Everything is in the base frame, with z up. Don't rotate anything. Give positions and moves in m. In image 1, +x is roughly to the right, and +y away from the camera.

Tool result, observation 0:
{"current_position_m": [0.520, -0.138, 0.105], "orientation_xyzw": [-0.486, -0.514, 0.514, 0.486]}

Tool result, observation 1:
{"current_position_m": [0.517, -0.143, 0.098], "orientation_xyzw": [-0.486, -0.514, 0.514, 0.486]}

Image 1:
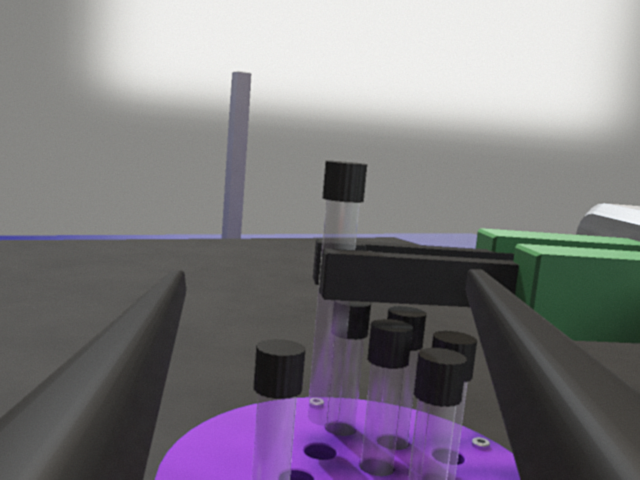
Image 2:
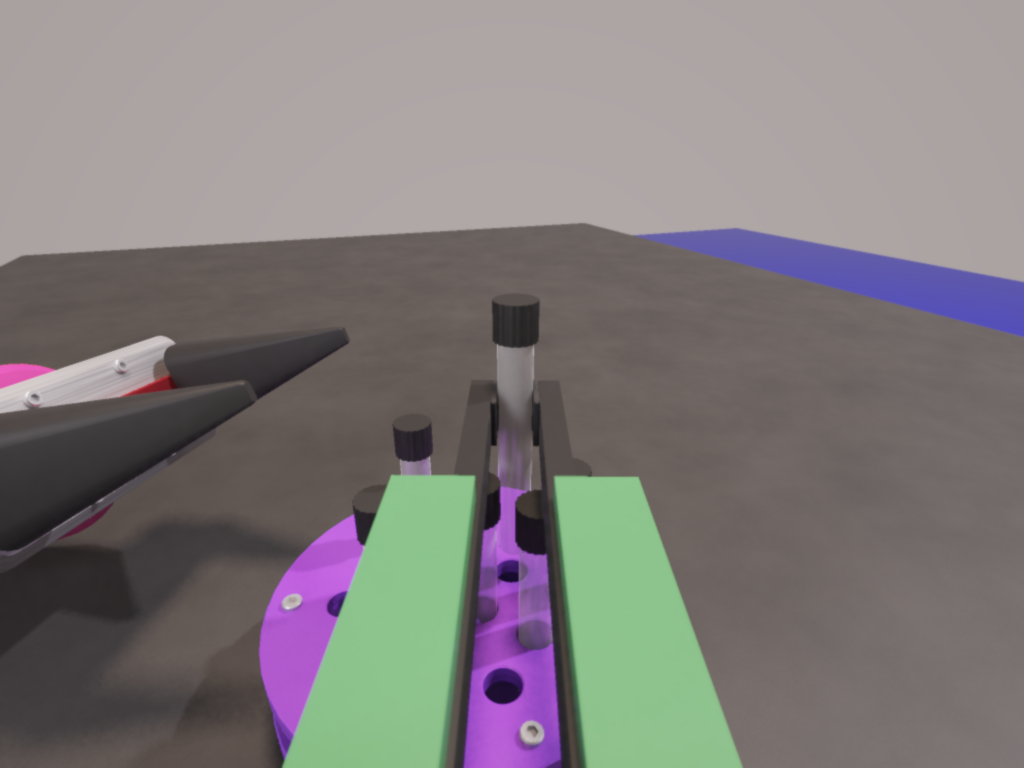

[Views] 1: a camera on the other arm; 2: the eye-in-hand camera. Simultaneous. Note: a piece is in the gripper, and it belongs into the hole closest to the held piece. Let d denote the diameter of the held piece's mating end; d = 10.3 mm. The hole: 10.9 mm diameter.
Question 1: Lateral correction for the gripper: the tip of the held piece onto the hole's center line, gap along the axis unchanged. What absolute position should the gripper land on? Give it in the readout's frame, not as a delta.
[0.517, -0.144, 0.098]
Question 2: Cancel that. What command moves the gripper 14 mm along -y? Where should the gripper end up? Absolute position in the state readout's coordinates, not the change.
[0.517, -0.157, 0.098]
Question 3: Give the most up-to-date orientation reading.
[-0.486, -0.514, 0.514, 0.486]
